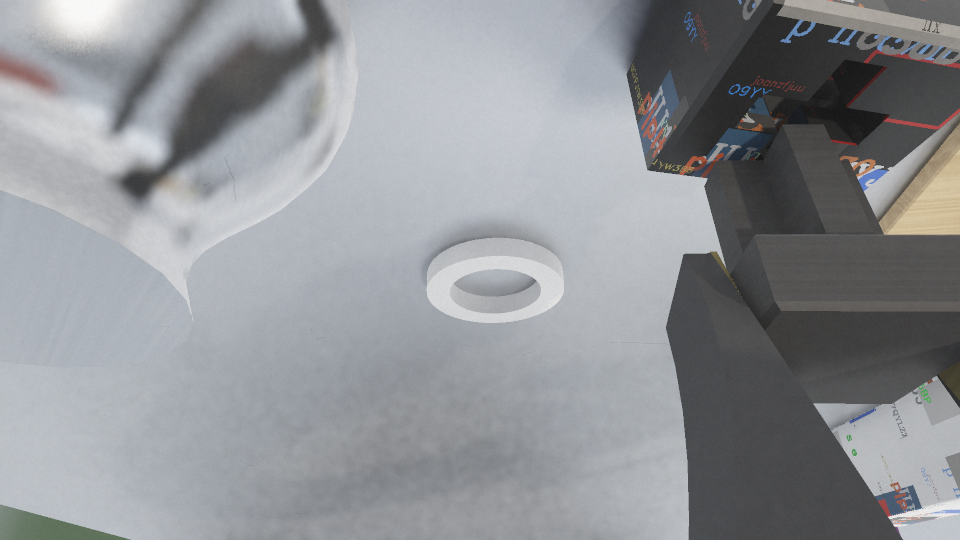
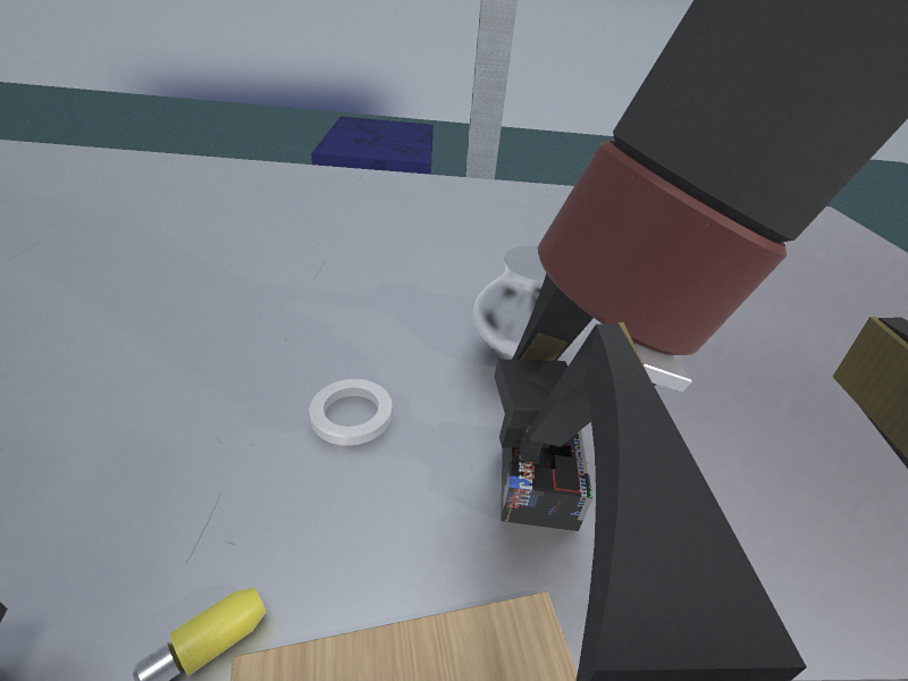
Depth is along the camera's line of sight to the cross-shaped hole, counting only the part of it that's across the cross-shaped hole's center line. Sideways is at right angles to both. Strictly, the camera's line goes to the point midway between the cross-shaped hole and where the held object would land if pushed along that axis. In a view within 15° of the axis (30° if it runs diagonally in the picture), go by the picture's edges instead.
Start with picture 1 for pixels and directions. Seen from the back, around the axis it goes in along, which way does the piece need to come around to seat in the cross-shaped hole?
Clockwise
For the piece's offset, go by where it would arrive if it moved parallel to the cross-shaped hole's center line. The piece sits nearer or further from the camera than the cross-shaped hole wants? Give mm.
Further, 8 mm.
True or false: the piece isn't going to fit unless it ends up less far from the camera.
True
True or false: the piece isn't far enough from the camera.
False
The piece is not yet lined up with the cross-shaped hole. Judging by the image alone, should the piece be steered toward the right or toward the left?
Toward the right
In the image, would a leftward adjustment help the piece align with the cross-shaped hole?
No
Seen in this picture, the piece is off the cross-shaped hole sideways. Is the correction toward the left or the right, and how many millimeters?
Toward the right, 9 mm
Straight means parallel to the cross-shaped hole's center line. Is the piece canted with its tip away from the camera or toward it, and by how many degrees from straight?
Tip away from the camera, 3°
